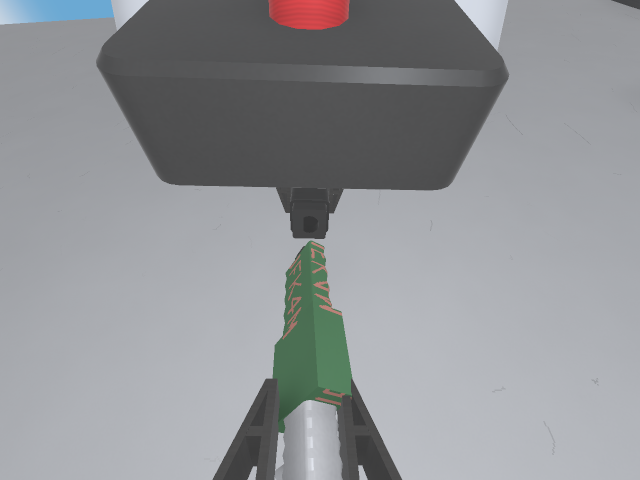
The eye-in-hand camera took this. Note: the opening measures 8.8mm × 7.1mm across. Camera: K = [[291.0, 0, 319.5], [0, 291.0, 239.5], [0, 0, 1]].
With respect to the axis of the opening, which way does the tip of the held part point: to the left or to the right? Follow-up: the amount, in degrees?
Left, 3.0°
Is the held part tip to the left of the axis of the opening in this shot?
Yes
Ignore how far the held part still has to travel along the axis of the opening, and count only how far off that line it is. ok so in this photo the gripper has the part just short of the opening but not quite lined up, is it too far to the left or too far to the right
too far to the left
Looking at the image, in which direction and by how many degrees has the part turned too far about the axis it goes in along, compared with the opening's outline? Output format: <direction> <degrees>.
clockwise 30.6
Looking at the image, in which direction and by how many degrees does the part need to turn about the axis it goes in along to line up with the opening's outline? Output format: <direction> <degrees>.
counterclockwise 30.6
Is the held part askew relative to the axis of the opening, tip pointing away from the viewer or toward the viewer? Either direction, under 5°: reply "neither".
neither
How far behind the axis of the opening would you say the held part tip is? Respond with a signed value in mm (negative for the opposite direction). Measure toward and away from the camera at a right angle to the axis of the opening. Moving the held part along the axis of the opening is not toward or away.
-1.3
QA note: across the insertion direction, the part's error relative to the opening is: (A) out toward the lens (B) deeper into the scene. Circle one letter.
A
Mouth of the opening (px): [309, 224]
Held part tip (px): [304, 251]
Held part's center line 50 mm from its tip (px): [308, 376]
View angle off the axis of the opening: 31.0°
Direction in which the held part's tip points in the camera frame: [-0.07, -0.58, 0.81]
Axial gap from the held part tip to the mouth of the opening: 22.5 mm
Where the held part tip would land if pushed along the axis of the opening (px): [305, 222]
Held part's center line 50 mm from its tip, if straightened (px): [298, 373]
